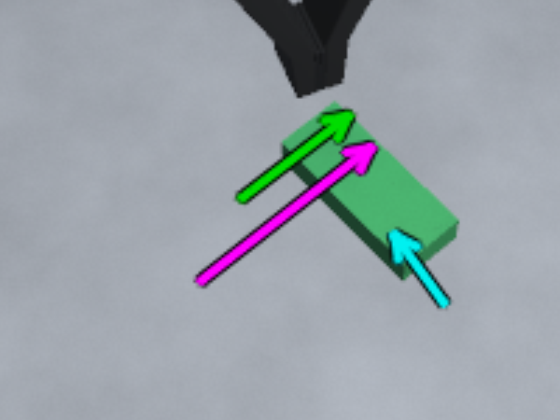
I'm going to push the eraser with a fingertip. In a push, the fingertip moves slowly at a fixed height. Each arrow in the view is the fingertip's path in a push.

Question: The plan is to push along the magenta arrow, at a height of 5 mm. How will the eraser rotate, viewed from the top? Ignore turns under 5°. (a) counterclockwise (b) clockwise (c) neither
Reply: b
